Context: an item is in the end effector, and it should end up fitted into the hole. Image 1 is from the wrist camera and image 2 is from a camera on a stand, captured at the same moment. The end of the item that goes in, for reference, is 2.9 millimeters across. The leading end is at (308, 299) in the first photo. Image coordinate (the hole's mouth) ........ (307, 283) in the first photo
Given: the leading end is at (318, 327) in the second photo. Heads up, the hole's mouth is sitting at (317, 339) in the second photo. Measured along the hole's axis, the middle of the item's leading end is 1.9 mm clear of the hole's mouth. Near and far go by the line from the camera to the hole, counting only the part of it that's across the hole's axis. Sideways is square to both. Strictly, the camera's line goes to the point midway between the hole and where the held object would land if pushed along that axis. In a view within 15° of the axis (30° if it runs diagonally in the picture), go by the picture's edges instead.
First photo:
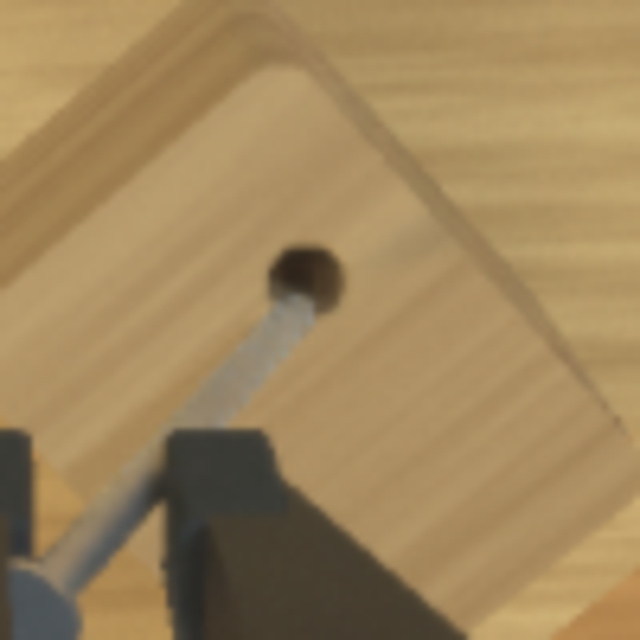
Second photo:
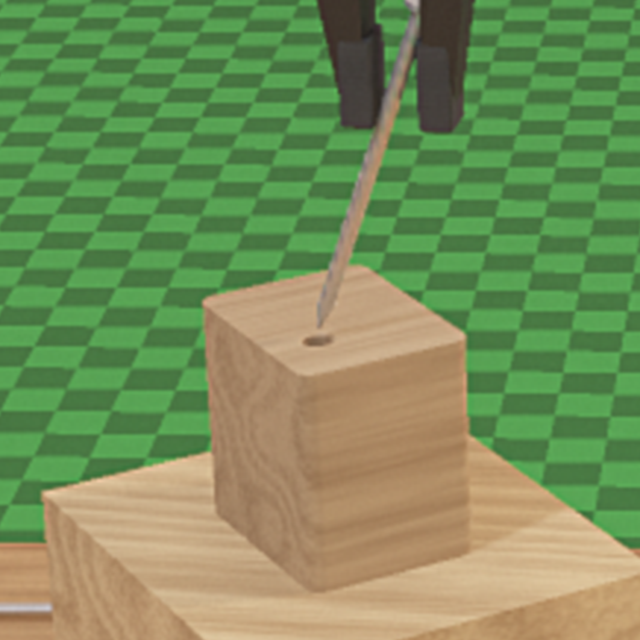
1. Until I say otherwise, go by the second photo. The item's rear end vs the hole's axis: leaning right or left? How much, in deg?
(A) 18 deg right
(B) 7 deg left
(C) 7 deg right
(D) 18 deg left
A

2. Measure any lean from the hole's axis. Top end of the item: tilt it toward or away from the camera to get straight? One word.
away

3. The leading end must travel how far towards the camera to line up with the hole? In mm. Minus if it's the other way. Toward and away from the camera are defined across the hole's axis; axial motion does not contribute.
1
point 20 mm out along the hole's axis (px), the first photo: (340, 369)
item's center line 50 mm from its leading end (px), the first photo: (93, 539)
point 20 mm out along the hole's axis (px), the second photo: (312, 230)
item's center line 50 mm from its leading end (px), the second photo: (401, 71)
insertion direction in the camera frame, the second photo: [0.01, 0.93, 0.37]
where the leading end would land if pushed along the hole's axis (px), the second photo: (319, 338)
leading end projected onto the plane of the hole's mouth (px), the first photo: (305, 292)

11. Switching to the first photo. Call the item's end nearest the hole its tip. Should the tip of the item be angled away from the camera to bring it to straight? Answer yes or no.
no

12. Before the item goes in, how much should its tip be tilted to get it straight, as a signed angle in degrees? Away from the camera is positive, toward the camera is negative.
-8°
